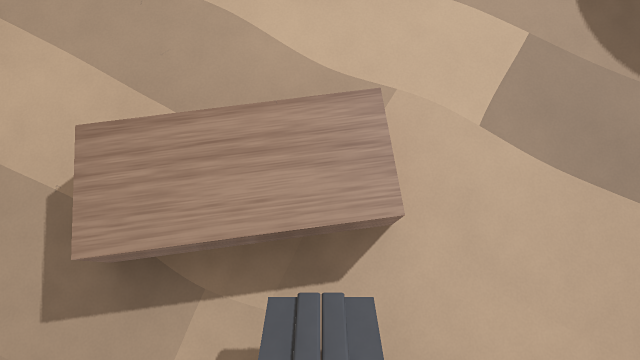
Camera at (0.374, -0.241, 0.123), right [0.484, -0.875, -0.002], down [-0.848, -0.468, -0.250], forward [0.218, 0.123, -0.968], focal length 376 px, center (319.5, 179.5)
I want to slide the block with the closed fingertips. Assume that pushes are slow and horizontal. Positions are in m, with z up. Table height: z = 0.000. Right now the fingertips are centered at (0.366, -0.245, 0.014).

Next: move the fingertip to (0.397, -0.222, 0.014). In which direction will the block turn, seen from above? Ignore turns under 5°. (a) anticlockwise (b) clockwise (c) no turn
a
